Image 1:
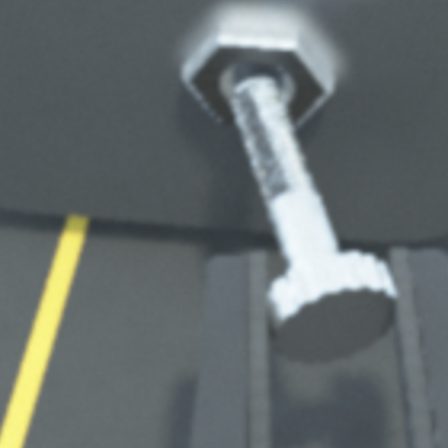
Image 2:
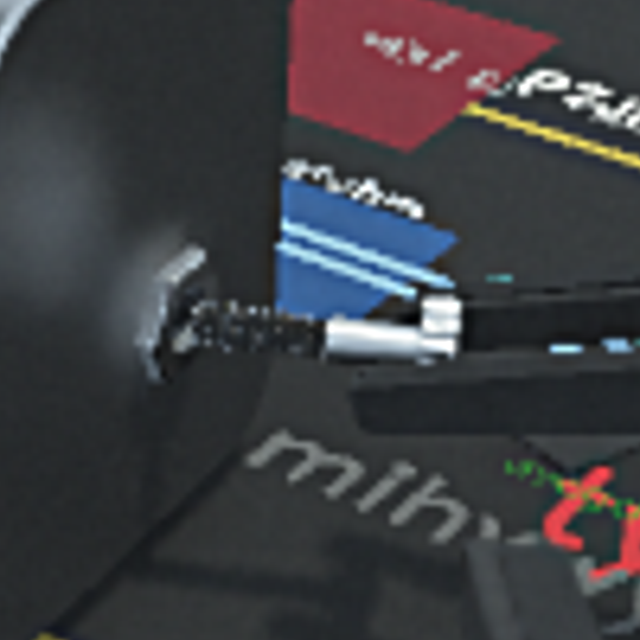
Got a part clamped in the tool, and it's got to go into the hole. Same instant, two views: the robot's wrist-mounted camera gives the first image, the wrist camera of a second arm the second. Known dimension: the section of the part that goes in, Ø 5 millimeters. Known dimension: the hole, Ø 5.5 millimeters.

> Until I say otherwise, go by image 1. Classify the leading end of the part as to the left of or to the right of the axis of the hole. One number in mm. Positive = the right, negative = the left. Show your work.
Tip at (254, 93), hole at (257, 87)
Gap along the axis ≈ 1.0 mm
Pushed straight in, it lands at (255, 86)
Its miss has a component of 1.6 px to the left
Scale that way ≈ 9.95 px/mm
Offset = 1.6 / 9.95 = 0.2 mm
=> -0.2
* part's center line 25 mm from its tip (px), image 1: (326, 298)
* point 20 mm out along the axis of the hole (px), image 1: (234, 249)
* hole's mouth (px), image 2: (188, 319)
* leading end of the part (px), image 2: (195, 322)
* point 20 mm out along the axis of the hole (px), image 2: (352, 374)
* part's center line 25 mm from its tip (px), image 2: (426, 351)
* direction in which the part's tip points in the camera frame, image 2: [-0.98, -0.11, 0.19]
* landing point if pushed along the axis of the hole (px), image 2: (187, 319)
